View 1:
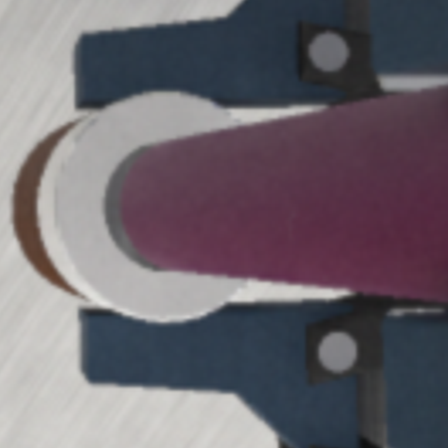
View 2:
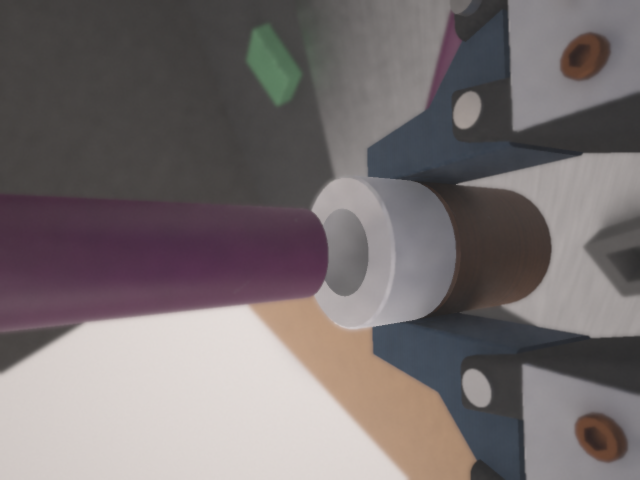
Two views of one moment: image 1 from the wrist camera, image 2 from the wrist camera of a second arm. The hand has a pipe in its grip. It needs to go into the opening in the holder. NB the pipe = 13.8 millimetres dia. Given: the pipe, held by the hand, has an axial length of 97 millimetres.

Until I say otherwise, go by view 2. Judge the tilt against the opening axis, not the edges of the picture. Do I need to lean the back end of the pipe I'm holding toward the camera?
No.
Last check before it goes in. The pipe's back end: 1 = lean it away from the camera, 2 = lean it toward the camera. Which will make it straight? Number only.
1
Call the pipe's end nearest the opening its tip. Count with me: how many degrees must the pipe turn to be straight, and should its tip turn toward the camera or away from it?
4 degrees, toward the camera.
